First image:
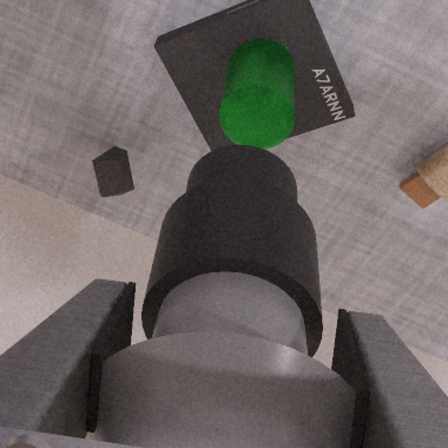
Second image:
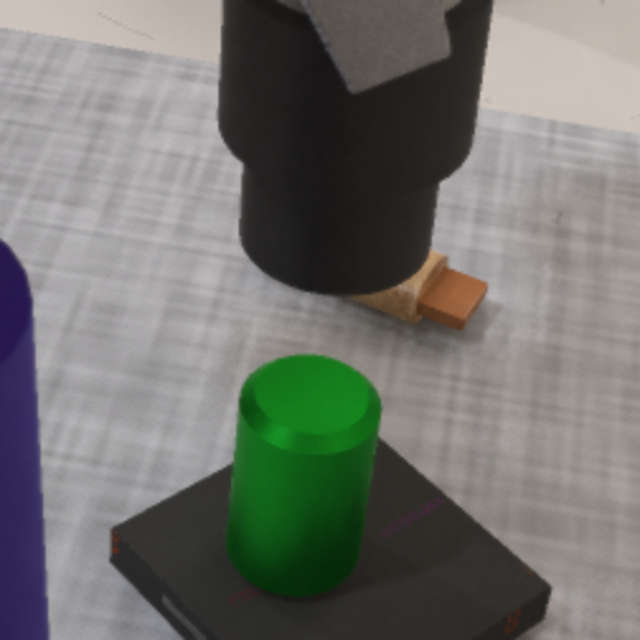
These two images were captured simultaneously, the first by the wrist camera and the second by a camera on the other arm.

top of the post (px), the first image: (256, 122)
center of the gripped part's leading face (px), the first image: (241, 190)
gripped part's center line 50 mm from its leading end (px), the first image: (226, 376)
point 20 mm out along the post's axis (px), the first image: (251, 166)
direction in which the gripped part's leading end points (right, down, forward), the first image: [0.11, -0.49, 0.86]
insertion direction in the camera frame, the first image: [0.13, -0.51, 0.85]
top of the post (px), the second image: (312, 392)
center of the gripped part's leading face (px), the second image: (335, 236)
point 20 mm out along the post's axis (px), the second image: (325, 283)
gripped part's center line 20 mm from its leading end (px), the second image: (347, 108)
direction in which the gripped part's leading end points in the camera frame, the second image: [-0.08, 0.79, 0.60]
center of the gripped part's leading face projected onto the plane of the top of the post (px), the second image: (314, 401)
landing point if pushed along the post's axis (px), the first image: (249, 121)
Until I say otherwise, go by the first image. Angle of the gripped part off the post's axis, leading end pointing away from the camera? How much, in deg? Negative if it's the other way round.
1
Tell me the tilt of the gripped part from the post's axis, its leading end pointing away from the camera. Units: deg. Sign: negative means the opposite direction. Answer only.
1
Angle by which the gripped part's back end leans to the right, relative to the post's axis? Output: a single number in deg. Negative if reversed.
1
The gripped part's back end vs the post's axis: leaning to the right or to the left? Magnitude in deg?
right, 1°
